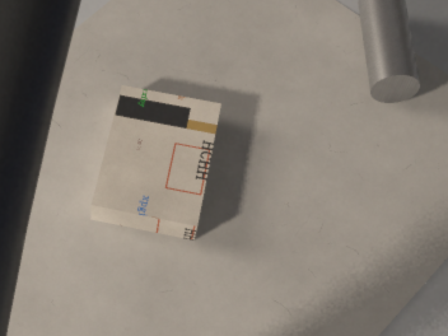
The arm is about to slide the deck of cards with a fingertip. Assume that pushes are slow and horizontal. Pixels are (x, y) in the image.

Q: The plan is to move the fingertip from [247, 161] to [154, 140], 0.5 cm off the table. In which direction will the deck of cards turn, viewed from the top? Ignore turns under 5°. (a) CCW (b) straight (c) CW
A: a
